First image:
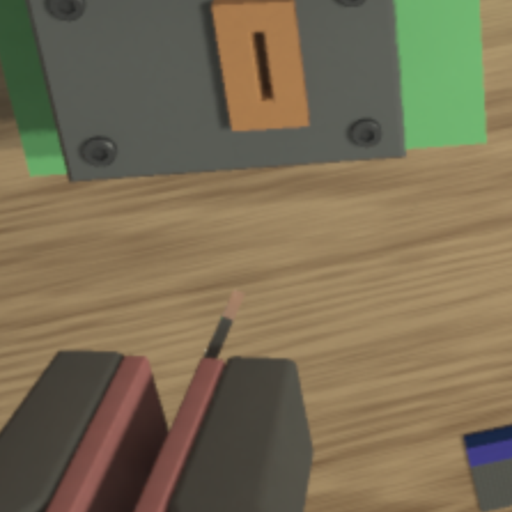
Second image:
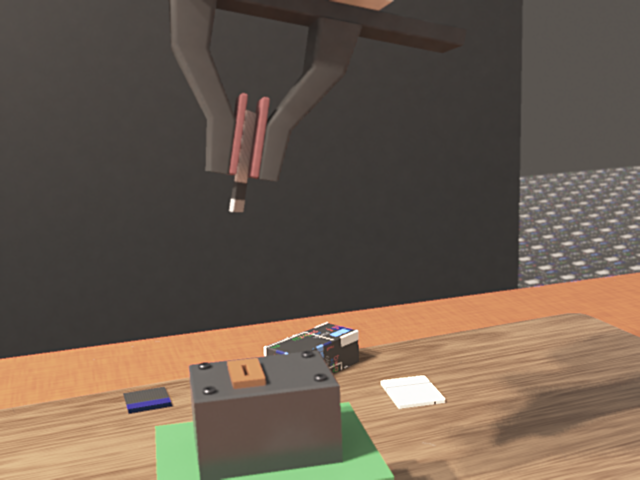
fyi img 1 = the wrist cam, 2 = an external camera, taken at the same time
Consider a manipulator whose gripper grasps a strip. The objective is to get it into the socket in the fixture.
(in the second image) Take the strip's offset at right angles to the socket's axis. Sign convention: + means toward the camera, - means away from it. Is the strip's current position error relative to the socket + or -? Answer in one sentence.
The error is -.
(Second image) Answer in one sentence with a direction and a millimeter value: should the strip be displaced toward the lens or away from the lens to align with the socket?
It should be displaced 4.5 mm toward the lens.
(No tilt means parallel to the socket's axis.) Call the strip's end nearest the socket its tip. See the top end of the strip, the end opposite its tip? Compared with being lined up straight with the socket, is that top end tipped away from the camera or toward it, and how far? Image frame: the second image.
Away from the camera, 9 degrees.
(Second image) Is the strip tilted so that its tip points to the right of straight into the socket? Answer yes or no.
no
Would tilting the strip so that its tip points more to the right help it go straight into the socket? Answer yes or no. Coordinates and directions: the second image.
yes
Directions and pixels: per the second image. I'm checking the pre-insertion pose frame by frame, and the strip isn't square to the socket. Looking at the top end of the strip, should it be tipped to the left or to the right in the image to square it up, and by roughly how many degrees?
To the left, about 12°
